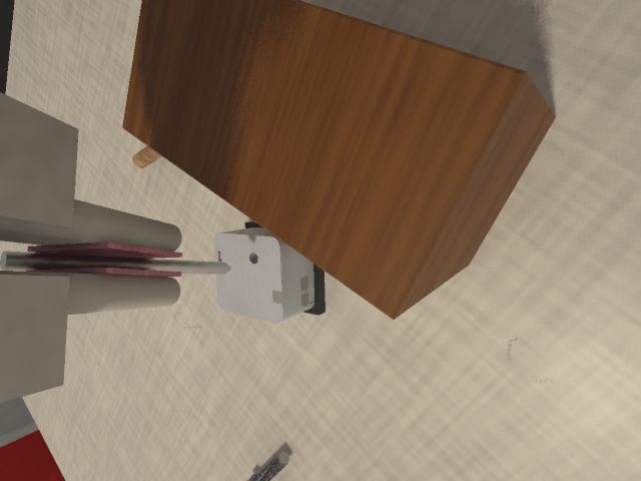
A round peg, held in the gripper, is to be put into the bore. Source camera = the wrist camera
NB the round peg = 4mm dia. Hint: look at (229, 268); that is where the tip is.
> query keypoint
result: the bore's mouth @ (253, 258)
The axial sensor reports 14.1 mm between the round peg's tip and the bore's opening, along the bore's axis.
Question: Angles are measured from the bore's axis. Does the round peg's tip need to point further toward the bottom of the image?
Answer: No
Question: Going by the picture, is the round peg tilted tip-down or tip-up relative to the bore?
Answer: tip-down
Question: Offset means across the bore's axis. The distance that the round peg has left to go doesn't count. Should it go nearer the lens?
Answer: No
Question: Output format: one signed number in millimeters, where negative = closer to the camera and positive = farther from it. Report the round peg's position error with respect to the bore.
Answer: -2
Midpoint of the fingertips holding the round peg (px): (149, 265)
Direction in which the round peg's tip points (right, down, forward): [0.60, 0.09, 0.80]
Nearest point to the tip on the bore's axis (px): (224, 265)
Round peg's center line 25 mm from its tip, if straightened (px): (162, 285)
